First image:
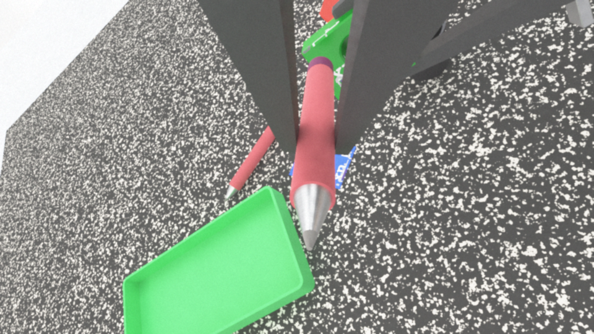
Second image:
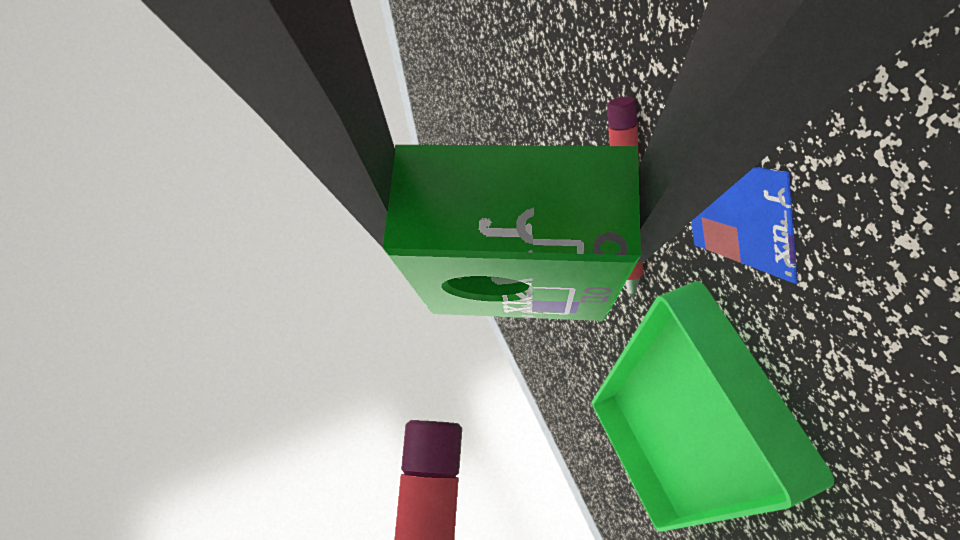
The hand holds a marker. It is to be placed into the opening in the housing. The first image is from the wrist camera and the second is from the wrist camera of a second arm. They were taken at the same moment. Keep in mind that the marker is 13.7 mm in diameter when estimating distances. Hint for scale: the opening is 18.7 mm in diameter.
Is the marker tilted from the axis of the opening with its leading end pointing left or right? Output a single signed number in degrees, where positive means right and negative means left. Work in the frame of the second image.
0

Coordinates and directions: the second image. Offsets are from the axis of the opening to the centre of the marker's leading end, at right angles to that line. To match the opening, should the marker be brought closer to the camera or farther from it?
Closer

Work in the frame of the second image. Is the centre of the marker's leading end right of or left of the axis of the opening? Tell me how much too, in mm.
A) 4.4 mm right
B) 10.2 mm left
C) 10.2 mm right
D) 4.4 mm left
B

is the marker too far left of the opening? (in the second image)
yes

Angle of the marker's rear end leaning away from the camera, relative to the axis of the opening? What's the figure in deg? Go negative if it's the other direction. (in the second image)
0
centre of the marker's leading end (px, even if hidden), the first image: (320, 68)
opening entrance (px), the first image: (356, 49)
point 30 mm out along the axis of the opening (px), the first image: (360, 68)
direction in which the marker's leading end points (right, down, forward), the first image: [0.08, -0.61, 0.79]
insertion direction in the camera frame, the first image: [0.08, -0.61, 0.79]
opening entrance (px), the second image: (487, 289)
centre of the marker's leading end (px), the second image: (434, 421)
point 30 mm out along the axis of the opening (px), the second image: (479, 427)
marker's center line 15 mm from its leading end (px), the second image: (428, 488)
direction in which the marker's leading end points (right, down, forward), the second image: [0.06, -0.95, 0.30]
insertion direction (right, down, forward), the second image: [0.06, -0.95, 0.30]
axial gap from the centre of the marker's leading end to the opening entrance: 28.9 mm
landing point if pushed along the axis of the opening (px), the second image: (444, 305)
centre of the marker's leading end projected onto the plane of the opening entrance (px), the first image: (321, 50)
